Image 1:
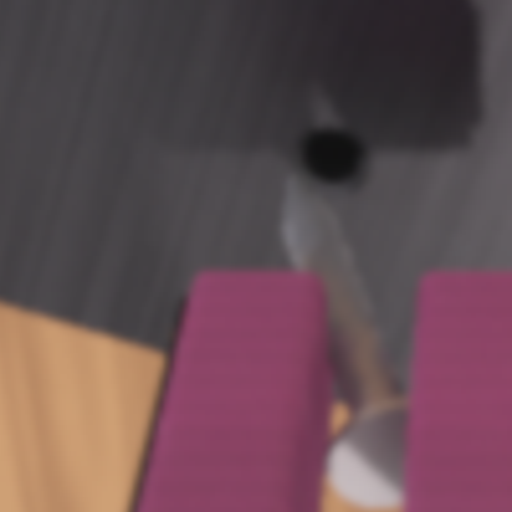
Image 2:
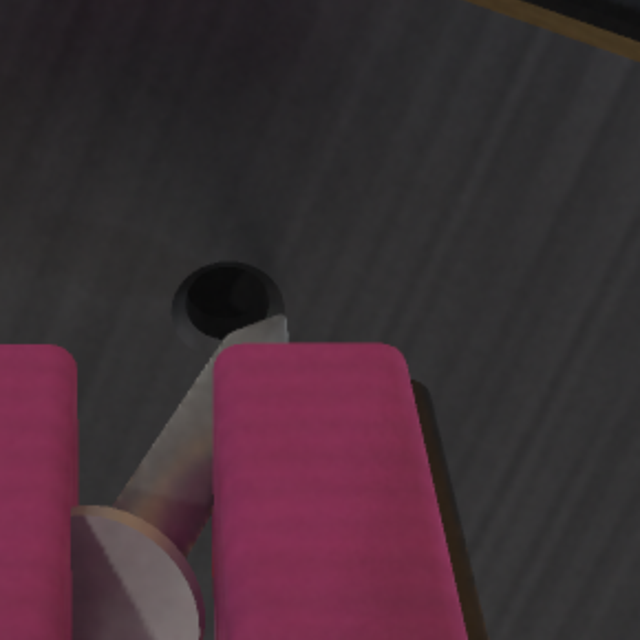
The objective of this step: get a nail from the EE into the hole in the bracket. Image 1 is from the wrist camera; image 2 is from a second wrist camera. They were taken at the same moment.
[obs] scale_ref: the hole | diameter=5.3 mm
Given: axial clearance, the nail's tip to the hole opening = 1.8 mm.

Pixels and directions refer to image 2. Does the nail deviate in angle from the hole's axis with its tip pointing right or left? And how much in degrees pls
Right, 17°
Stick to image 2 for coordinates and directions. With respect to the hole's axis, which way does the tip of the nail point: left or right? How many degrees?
Right, 17°
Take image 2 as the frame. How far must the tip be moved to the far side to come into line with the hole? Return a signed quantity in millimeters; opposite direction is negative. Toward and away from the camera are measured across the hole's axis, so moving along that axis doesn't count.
0.2
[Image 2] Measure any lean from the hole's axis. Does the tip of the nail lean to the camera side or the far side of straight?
It leans to the far side, by 10°.
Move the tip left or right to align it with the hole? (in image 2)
Left
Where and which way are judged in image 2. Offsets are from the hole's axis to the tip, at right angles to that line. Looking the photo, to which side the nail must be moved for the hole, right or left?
Left
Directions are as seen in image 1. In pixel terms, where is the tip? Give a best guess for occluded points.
[291, 178]
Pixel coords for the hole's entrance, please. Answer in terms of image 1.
[330, 163]
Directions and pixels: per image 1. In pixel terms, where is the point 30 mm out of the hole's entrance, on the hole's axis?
[295, 358]
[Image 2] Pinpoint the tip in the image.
[281, 319]
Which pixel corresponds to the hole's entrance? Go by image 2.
[227, 311]
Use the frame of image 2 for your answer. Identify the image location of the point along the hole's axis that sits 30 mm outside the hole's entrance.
[249, 632]
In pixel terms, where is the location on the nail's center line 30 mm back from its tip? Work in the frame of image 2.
[132, 558]
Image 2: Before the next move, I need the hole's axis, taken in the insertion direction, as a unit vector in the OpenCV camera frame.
[0.00, -0.32, 0.95]
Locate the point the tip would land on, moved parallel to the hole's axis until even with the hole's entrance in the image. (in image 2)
[279, 303]
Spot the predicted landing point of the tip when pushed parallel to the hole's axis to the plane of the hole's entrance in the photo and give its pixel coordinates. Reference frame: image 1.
[294, 168]
